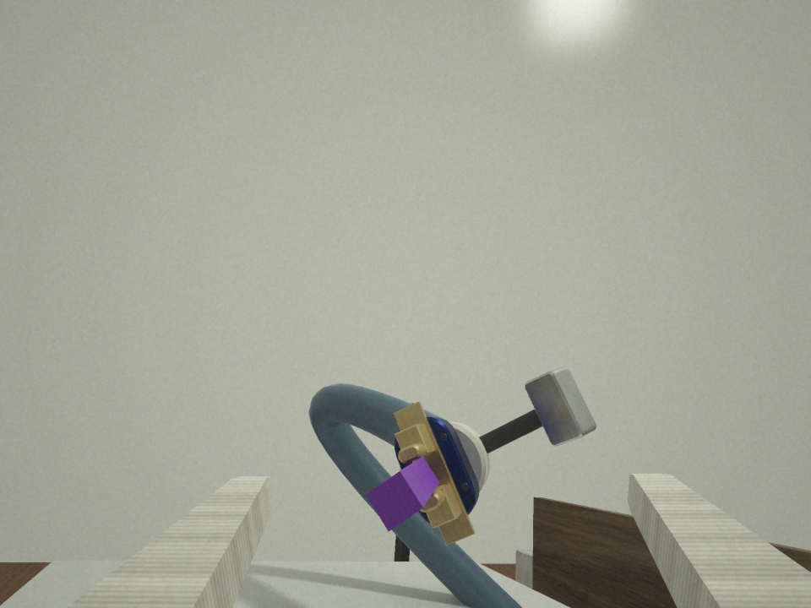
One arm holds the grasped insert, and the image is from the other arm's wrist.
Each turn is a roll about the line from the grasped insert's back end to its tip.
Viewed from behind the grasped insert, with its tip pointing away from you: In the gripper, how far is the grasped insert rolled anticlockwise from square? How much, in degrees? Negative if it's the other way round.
-11
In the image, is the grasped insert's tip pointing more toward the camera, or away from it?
toward
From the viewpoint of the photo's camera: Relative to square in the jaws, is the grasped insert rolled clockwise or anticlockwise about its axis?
anticlockwise
